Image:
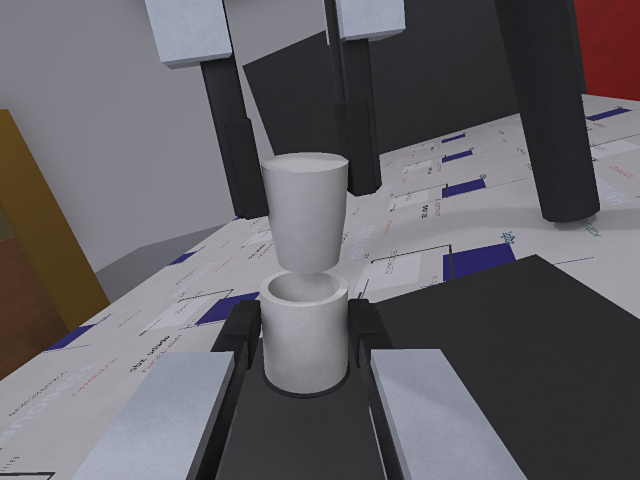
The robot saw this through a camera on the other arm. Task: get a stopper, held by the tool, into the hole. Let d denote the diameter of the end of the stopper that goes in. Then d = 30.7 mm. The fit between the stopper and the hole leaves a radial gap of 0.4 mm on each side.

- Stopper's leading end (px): (308, 258)
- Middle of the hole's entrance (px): (303, 285)
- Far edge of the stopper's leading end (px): (308, 246)
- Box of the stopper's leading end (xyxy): [277, 246, 339, 273]
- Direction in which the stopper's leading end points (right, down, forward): [0.02, 0.92, 0.40]
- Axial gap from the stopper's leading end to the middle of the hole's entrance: 14.7 mm
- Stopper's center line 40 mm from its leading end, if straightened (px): (306, 161)
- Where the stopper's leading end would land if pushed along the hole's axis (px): (309, 291)
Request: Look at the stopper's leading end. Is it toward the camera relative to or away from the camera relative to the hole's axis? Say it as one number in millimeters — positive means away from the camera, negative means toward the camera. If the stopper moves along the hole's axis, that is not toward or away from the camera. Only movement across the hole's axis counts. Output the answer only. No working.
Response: -5.8
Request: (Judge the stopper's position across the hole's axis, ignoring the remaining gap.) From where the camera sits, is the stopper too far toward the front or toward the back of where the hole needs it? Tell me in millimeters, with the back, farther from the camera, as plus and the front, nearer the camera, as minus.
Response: -5.8 mm
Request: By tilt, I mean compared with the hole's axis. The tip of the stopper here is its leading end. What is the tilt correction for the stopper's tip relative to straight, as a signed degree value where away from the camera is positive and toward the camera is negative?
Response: -5°
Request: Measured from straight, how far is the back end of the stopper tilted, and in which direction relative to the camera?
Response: 5°, toward the camera
